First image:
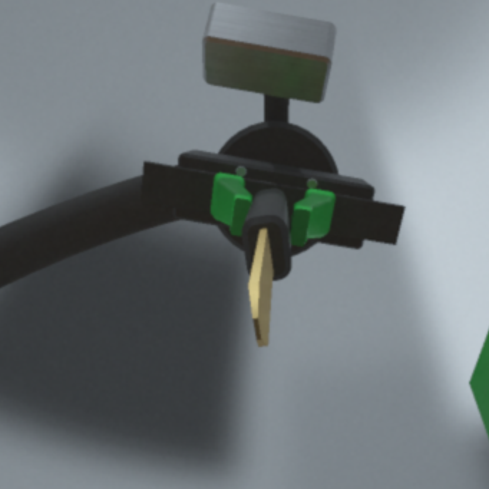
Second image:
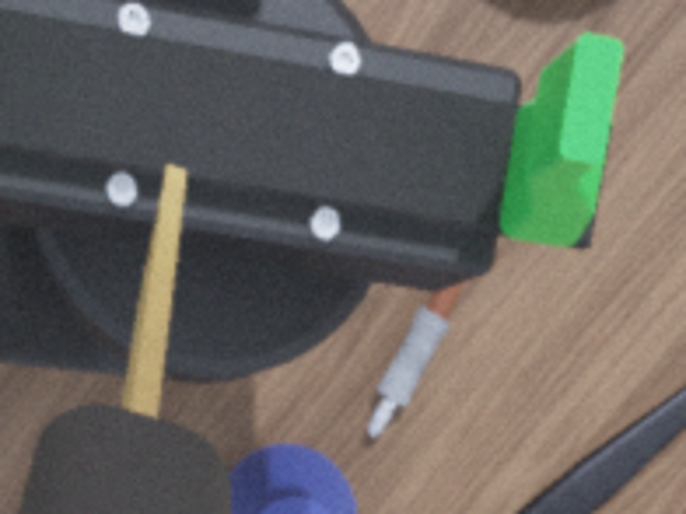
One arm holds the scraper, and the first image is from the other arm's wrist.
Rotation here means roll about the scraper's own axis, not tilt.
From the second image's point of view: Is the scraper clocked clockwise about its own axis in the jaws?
yes
